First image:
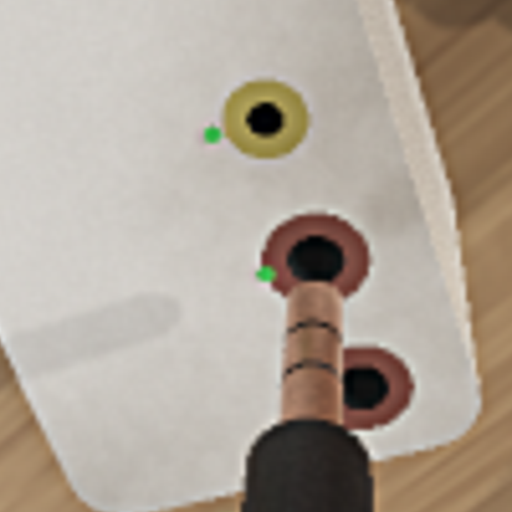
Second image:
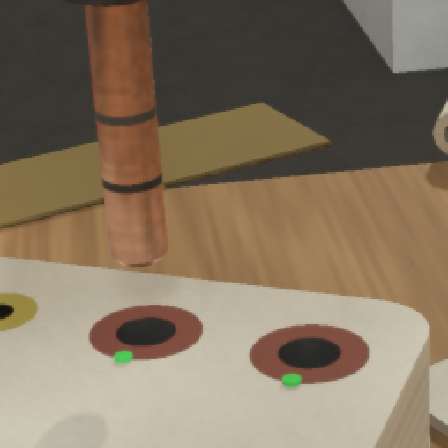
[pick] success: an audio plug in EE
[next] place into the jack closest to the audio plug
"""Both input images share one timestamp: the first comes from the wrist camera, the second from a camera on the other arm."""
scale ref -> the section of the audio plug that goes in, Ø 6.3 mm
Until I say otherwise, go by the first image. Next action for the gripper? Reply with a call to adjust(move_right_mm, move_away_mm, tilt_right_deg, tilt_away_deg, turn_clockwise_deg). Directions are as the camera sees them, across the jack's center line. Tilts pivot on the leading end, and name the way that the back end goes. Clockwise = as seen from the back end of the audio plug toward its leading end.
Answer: adjust(0.0, 0.0, 0, 0, 0)
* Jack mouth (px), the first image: (315, 260)
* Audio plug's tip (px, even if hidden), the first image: (314, 301)
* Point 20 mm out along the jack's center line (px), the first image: (313, 356)
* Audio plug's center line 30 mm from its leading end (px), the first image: (308, 469)
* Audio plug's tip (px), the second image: (139, 258)
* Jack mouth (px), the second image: (146, 331)
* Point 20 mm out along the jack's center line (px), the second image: (131, 163)
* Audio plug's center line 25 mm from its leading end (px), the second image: (119, 36)
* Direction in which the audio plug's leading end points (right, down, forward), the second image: [0.07, 0.92, 0.39]
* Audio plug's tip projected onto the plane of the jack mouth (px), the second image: (145, 331)
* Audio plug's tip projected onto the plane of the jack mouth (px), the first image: (315, 260)
